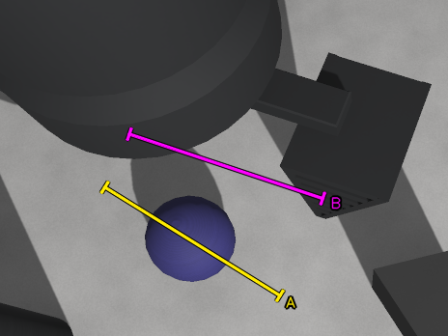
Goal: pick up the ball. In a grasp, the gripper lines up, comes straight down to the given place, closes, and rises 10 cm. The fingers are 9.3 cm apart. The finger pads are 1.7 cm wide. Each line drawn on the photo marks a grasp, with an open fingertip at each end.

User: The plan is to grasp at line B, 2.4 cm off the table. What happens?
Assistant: The fingers miss it, and close on air.
